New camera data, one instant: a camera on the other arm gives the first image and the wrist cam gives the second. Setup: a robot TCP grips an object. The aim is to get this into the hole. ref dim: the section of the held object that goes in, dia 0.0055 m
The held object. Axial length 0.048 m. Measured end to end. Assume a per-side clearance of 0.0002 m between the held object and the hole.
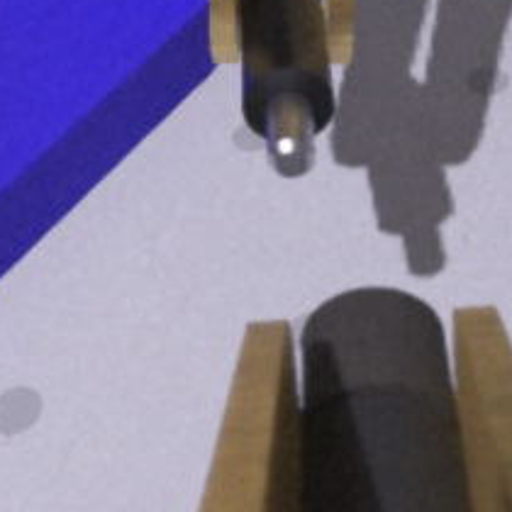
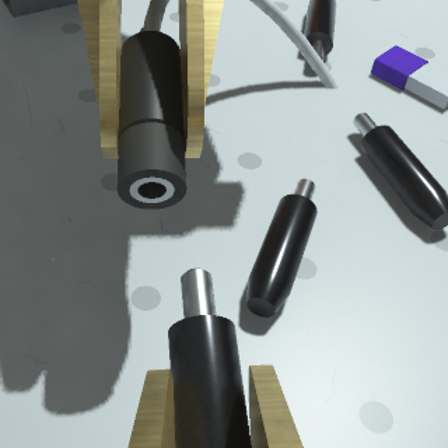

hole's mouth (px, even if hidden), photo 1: (372, 341)
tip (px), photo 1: (291, 164)
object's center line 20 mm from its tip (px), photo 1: (285, 65)
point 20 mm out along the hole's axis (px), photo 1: (362, 212)
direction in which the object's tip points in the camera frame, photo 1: [0.05, 0.52, -0.85]
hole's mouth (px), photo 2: (152, 190)
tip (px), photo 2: (195, 273)
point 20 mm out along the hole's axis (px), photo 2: (153, 278)
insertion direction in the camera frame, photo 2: [-0.03, -0.82, 0.57]
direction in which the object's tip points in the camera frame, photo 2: [-0.07, -0.79, 0.61]
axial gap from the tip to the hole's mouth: 22.1 mm
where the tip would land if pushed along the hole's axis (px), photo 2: (190, 173)
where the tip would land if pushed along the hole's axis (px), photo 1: (290, 302)
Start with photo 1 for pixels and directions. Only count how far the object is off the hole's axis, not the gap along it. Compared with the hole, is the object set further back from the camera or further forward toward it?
Further forward
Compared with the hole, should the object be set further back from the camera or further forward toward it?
Further back
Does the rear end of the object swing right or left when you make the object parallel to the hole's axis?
right
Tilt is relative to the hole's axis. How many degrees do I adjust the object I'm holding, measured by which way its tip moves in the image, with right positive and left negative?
-2°
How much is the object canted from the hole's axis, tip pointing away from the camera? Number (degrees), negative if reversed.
3
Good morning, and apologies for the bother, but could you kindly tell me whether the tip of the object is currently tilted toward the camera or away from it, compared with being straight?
Away
